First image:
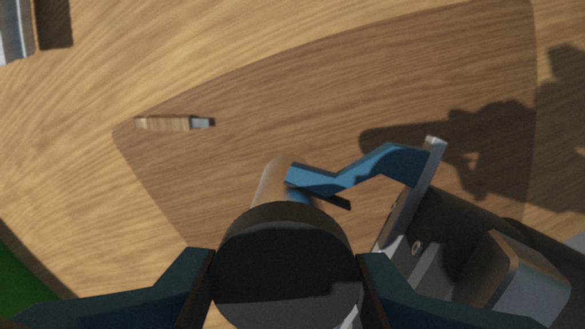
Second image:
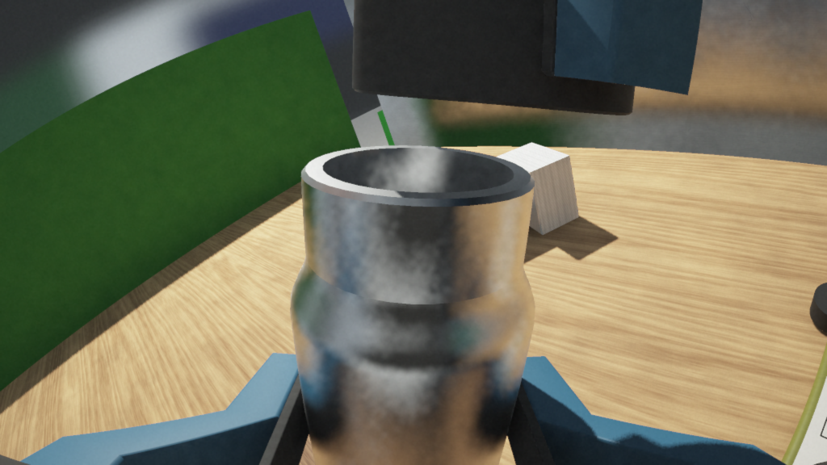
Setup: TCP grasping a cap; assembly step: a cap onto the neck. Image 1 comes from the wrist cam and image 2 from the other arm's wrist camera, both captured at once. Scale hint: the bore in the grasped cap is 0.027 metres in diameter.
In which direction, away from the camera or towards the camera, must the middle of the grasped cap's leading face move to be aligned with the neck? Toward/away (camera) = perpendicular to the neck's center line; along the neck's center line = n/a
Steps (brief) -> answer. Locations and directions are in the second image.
The second image: leading end at [492, 95], neck at [418, 165]
The first image: leading end at [285, 262], neck at [285, 274]
Let g be the gap along the axis, d the offset away from the second image's camera, and s the offset to the right in the second image
s ≈ 7.9 mm
In the second image it looks 8.6 mm out along the axis: 0.98 g + 0.22 d - 0.02 s = 8.6
In the first image it looks -0.2 mm across the axis (right is positive): -0.9 d + 0.43 s = -0.2
Solving: g = 8.0 mm, d = 4.0 mm
=> towards
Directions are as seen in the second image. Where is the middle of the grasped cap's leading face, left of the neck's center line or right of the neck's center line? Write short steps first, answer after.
Leading end at [492, 95], neck at [418, 165]
Gap along the axis ≈ 8.0 mm
Pushed straight on, it lands at [487, 162]
Its miss has a component of 68.7 px right
Scale that way ≈ 8.75 px/mm
Offset = 68.7 / 8.75 = 7.9 mm
=> right
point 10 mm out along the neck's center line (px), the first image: [285, 295]
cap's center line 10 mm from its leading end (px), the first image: [284, 286]
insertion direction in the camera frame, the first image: [-0.01, -0.21, 0.98]
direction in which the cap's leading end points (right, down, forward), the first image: [-0.01, -0.21, 0.98]
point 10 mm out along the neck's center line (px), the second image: [422, 74]
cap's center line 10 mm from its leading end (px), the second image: [497, 10]
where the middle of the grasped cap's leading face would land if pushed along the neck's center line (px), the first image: [285, 246]
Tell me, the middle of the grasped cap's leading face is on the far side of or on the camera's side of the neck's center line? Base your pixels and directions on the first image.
camera's side
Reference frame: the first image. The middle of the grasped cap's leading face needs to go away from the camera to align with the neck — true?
yes
